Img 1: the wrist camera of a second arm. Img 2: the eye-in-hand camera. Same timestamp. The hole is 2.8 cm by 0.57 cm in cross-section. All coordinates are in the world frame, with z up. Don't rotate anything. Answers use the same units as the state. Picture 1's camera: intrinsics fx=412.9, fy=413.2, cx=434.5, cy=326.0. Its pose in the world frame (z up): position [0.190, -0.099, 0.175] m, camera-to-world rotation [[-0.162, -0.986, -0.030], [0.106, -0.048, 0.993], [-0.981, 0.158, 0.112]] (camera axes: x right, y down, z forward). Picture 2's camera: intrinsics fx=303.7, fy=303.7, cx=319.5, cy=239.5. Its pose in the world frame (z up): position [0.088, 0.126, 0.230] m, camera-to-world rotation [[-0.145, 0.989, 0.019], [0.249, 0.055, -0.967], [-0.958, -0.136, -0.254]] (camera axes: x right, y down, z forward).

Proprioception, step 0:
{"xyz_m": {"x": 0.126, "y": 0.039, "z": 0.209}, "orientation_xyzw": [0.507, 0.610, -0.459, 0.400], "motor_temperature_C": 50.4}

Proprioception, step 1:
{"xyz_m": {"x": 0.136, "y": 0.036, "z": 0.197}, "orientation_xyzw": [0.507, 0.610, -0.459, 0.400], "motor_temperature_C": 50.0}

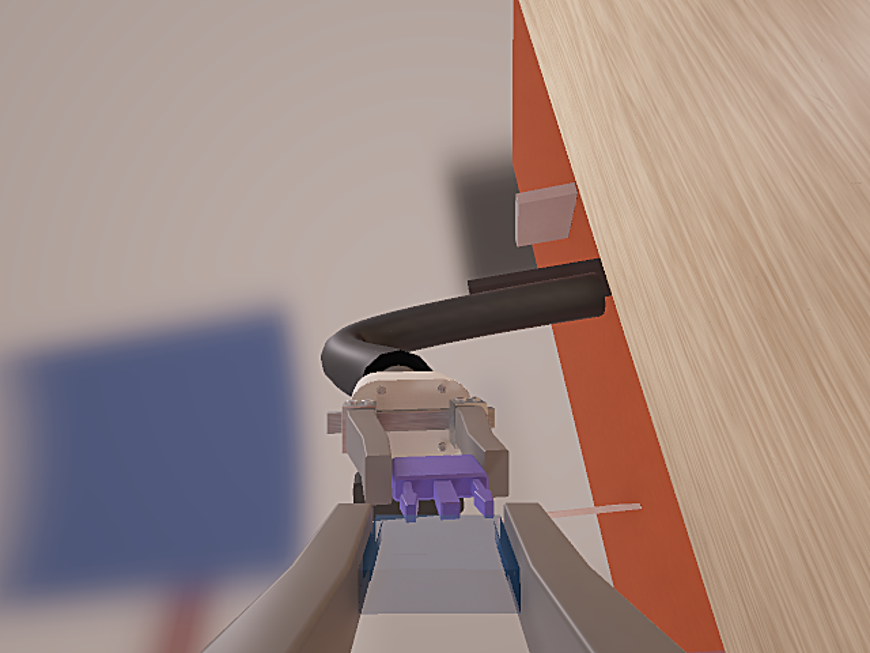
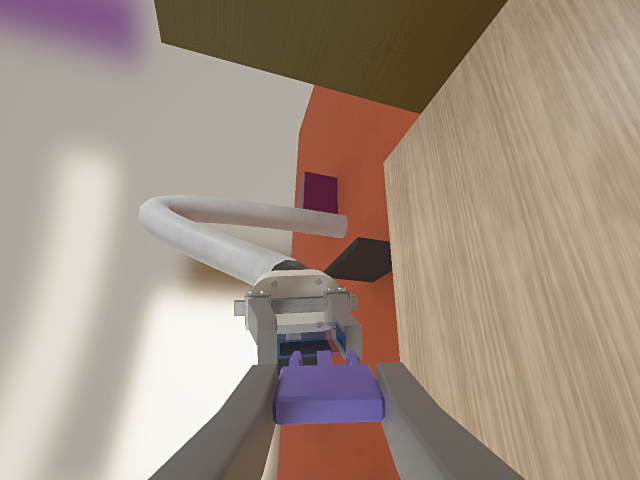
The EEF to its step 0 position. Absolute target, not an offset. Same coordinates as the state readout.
{"x": 0.126, "y": 0.039, "z": 0.209}

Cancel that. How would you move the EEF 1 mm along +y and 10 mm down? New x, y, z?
{"x": 0.136, "y": 0.037, "z": 0.187}
